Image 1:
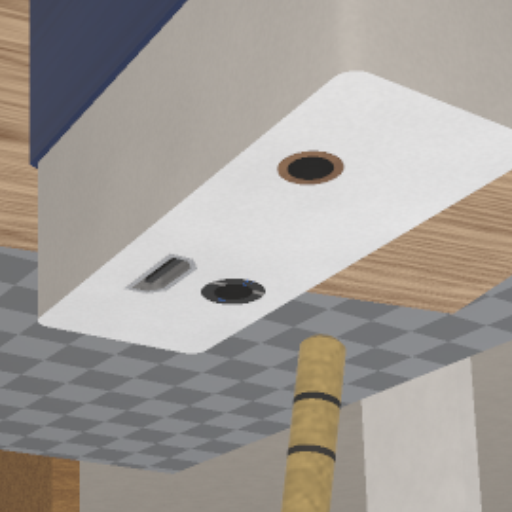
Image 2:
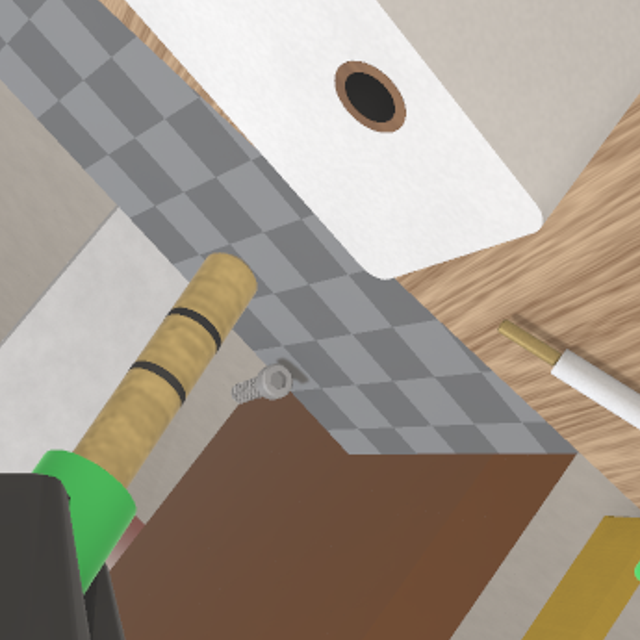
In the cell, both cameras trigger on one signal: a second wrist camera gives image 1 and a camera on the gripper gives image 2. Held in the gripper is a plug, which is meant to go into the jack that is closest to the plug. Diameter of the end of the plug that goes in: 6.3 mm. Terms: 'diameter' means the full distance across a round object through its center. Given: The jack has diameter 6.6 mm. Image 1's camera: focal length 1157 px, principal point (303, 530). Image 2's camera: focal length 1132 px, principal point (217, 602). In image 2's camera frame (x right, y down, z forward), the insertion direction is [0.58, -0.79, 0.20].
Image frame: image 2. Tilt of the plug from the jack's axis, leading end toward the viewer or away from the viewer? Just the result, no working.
Away

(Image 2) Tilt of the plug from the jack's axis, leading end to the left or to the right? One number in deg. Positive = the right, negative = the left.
-4

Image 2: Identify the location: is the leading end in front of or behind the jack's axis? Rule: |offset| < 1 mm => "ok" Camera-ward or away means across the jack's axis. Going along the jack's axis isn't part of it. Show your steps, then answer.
Image 2: leading end at (234, 270), jack at (370, 97)
Image 1: leading end at (323, 342), jack at (310, 168)
Let g be the gap along the axis, d the offset away from image 2's camera, and s the offset to the right in image 2
s ≈ 0.3 mm
In image 2 it looks 21.4 mm out along the axis: 0.82 g + 0.57 d = 21.4
In image 1 it looks 0.7 mm across the axis (right is positive): 0.91 d + 0.42 s = 0.7
Solving: g = 25.7 mm, d = 0.6 mm
=> ok

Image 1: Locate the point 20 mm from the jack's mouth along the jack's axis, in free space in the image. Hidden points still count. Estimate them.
(316, 302)

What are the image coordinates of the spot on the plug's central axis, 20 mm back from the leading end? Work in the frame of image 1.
(308, 478)

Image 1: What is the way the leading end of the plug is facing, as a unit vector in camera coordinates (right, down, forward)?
[0.10, -0.94, 0.32]

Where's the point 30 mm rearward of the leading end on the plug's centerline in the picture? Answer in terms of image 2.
(89, 485)

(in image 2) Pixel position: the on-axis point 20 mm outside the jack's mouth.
(265, 227)

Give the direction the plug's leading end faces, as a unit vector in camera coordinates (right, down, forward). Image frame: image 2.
[0.47, -0.80, 0.36]

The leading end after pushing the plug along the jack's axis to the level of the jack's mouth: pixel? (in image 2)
(369, 101)

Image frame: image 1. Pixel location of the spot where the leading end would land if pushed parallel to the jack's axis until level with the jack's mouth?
(315, 168)
